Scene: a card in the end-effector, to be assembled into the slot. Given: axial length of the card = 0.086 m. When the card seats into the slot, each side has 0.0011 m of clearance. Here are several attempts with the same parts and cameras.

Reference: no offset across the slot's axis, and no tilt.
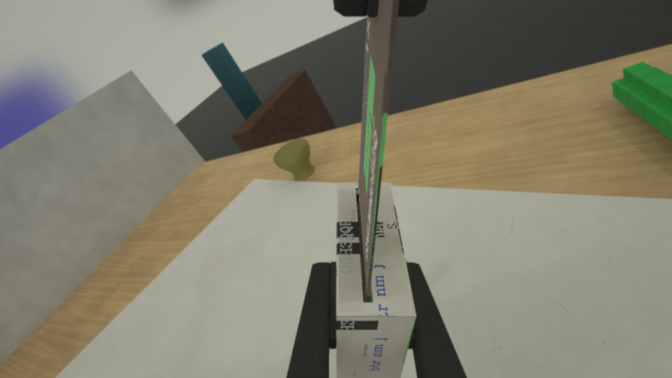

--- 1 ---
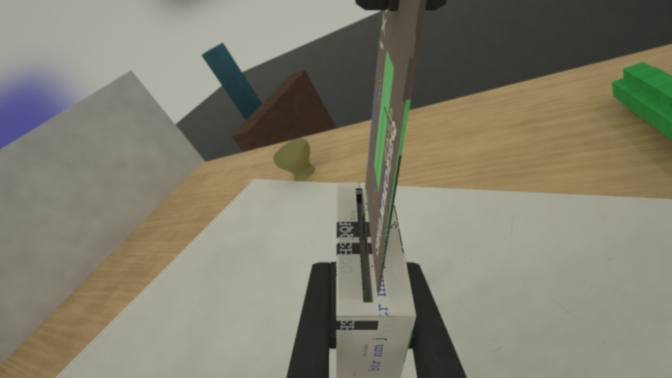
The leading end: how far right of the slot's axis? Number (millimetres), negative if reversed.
3

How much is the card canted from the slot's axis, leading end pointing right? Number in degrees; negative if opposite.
-1

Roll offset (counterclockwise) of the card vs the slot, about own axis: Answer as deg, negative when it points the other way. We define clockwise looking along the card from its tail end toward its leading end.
0

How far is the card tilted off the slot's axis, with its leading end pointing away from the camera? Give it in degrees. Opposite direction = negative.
-2
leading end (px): (371, 231)
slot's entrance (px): (362, 235)

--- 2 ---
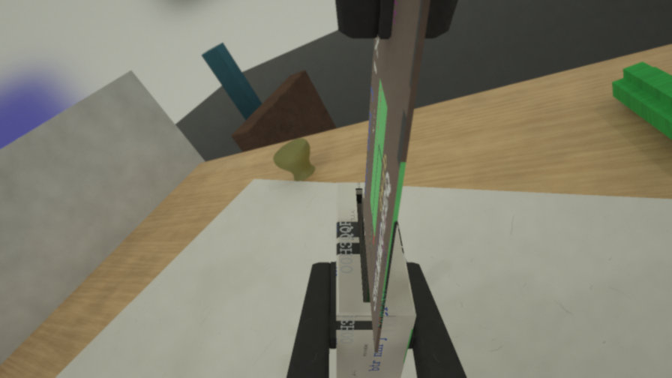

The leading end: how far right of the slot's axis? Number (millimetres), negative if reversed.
3

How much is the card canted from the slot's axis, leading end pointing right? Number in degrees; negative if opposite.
0

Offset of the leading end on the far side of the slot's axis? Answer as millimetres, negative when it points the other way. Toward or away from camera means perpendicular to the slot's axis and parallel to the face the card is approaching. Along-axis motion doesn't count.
-18

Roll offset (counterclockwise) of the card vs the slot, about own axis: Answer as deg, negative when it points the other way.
0

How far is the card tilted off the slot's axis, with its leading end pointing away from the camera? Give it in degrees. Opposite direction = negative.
0
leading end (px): (369, 271)
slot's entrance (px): (362, 235)

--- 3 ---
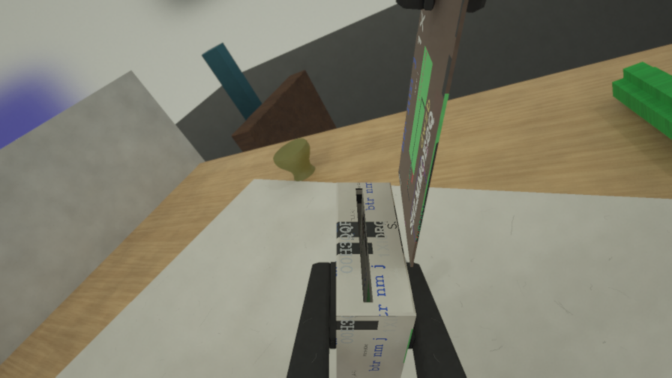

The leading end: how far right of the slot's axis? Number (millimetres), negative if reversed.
15

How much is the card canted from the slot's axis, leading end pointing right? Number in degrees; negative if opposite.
0

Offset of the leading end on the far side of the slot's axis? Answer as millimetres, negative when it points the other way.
15

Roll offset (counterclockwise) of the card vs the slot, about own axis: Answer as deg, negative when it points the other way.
-3

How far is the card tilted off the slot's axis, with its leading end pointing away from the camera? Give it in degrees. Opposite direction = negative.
0
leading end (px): (404, 212)
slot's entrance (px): (362, 235)

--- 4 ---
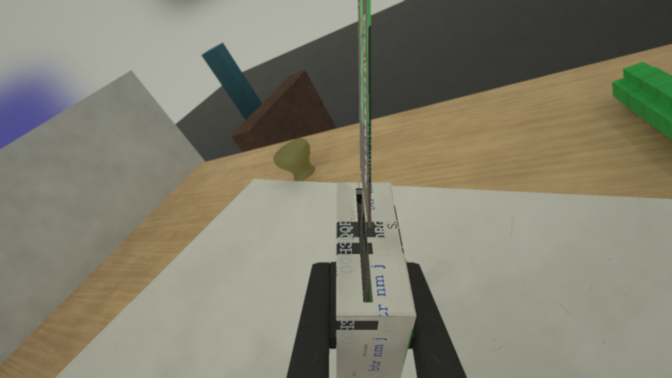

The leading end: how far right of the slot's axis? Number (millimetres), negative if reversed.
0

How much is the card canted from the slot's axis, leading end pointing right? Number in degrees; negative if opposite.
4

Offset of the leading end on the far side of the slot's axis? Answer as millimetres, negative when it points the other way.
1

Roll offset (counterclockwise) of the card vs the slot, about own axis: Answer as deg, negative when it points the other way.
-1

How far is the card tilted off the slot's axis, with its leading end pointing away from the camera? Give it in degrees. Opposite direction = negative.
-20
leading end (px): (364, 193)
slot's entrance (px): (362, 235)

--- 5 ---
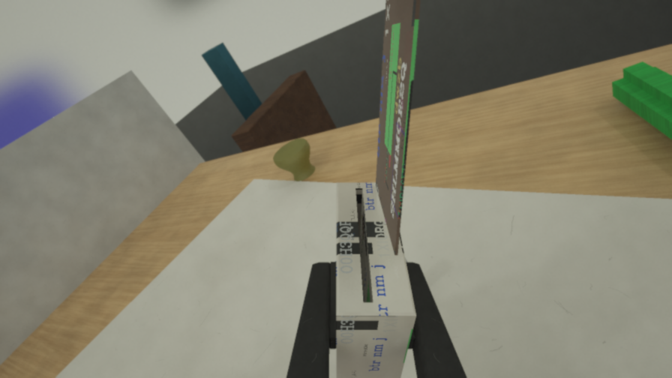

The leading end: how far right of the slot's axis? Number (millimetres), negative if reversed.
7

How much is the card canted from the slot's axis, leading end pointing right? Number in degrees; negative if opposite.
2

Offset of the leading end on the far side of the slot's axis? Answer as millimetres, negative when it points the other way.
3

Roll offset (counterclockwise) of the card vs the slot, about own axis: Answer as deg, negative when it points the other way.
0

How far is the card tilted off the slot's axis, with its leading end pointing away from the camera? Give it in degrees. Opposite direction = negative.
-16
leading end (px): (384, 213)
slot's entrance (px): (362, 235)

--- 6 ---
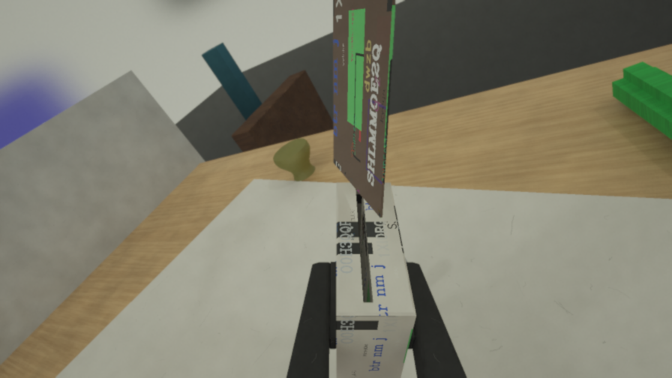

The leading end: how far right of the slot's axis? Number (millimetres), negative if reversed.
-4

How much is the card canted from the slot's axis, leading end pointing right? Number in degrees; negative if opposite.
1

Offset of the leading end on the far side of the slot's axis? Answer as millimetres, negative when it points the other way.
18

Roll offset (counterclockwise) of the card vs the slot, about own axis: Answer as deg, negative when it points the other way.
17

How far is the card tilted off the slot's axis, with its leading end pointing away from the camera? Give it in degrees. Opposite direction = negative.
-15
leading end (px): (353, 186)
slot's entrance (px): (362, 235)

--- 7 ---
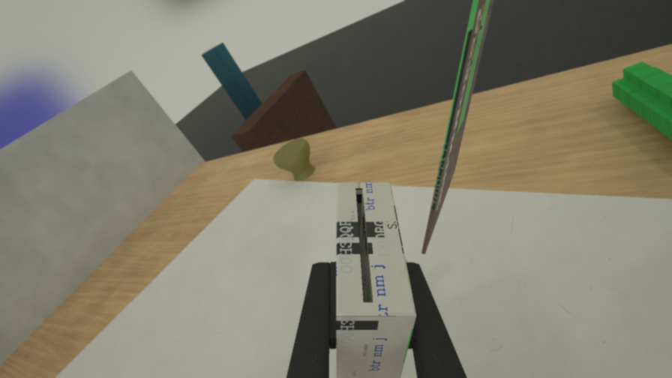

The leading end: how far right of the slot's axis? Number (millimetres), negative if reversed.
24

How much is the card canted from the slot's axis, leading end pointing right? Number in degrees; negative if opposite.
0

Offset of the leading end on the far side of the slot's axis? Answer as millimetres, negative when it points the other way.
-6

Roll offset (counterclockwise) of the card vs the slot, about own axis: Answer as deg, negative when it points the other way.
-24

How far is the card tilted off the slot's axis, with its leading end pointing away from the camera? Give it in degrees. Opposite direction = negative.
-12
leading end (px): (441, 204)
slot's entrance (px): (362, 235)
